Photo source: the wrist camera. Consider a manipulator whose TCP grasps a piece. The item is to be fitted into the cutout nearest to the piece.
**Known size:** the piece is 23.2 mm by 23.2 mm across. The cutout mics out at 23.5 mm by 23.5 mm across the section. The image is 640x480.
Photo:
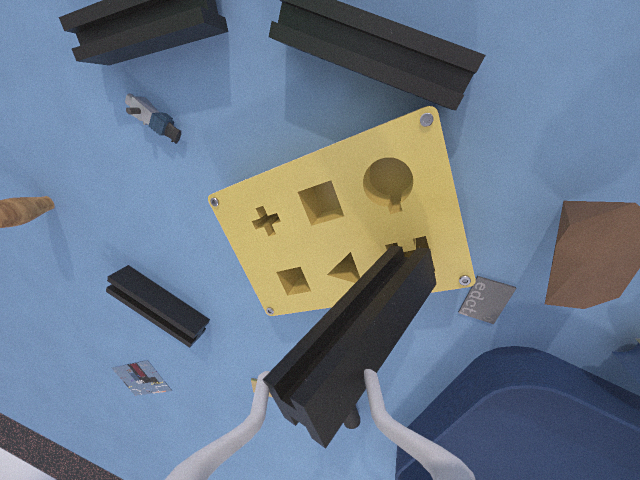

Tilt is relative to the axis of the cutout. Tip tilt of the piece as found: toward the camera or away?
As found, the tip is tilted 9° toward the camera.
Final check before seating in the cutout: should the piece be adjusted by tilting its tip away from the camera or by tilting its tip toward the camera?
It should be adjusted by tilting its tip 9° away from the camera.
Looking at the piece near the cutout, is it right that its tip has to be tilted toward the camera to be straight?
No
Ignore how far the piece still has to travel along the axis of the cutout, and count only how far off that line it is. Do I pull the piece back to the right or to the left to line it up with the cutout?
left
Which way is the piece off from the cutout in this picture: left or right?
right
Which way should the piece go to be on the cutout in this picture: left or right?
left
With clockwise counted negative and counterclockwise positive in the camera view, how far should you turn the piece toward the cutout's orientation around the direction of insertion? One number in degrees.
+5°
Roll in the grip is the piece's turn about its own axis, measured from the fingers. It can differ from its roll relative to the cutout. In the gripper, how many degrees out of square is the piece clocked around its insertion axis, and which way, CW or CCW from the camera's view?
23° CCW
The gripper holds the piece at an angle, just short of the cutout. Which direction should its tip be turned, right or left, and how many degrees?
Left, 23 degrees
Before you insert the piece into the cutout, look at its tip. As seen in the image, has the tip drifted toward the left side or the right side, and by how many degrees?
The right side, 23 degrees
